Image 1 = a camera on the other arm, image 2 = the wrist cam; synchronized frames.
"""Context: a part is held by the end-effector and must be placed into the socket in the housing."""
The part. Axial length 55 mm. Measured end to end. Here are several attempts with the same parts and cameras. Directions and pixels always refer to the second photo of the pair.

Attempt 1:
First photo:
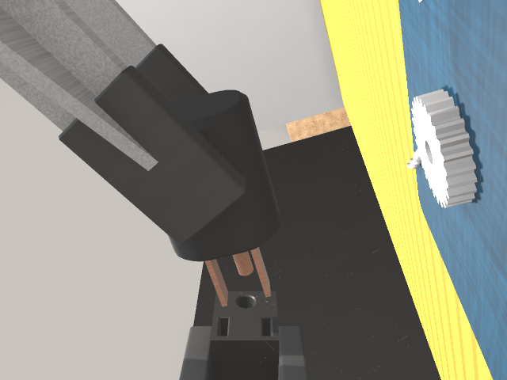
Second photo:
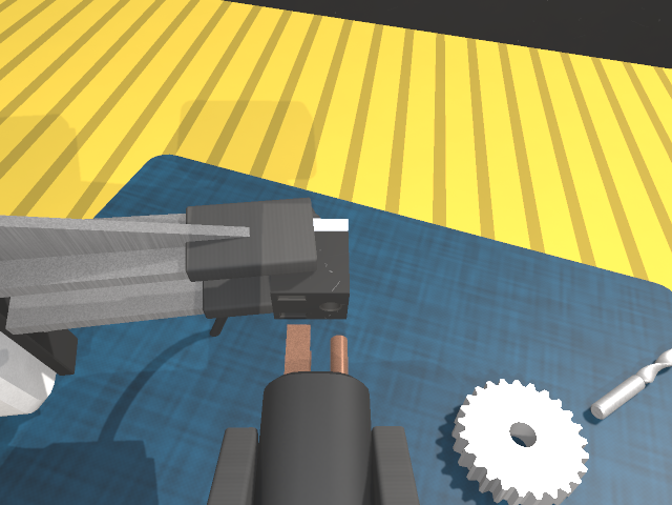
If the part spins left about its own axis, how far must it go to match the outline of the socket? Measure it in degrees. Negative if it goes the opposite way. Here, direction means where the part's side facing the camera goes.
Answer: -1
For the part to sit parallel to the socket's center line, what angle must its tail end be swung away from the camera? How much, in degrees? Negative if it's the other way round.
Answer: +15
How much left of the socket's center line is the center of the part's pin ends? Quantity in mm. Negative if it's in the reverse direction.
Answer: -2.2
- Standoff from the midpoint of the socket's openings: 9.5 mm

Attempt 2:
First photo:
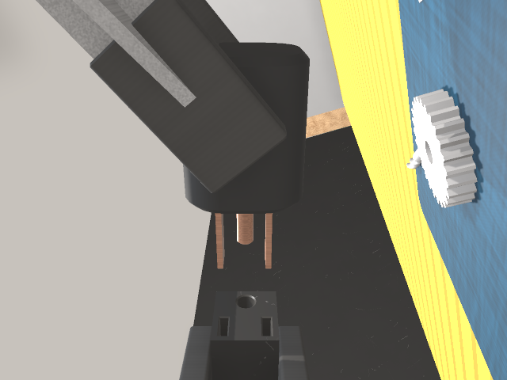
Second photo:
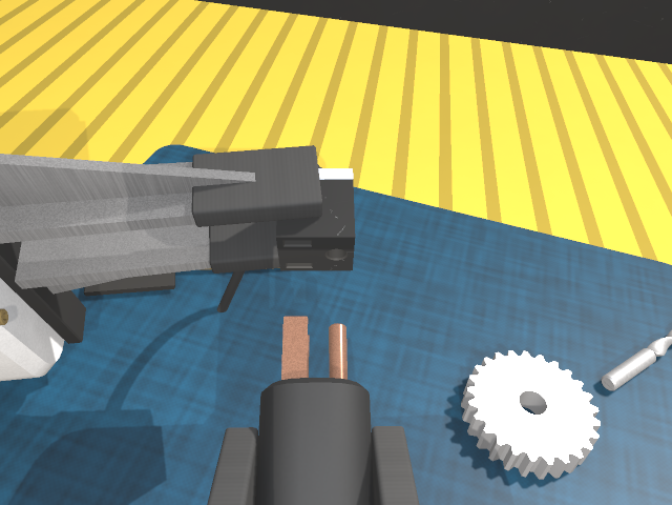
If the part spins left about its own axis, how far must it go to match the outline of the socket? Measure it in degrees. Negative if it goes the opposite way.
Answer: 0
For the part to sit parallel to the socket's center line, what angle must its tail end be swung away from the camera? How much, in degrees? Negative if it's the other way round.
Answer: 0
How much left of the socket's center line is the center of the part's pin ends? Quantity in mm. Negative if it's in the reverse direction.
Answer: 0.0
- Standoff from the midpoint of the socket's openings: 22.2 mm
